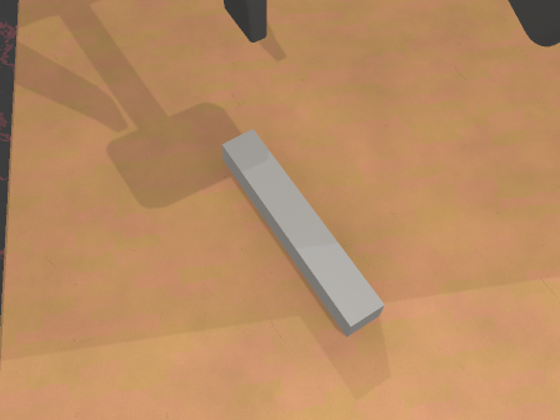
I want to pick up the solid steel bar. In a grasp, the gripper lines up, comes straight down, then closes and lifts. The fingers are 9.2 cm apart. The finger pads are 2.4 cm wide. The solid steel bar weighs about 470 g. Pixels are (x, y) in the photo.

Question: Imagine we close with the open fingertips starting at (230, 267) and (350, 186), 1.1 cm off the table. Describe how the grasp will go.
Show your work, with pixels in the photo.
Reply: Way in: clear.
The fingers overlap it by 0.7 cm from their tips.
Width at the pads: 2.4 cm
Once gripped, the pads press on it head-on.
Weight: about 470 g
Center of mass: (296, 225), 0.1 cm horizontally from the middle of where it's gripped
The pads can hold that.
Answer: It's held firmly, and lifts cleanly.
